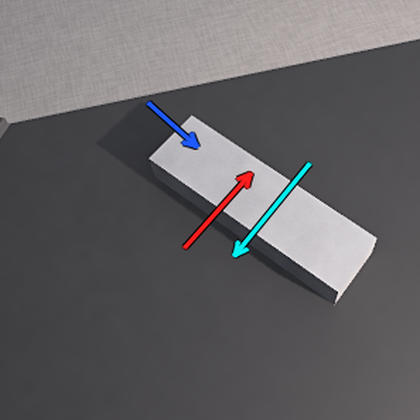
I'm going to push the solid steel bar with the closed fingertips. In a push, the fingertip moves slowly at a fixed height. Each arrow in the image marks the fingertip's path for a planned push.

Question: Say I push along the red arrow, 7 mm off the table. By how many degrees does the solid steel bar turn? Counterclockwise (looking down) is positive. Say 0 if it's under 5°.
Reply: -32
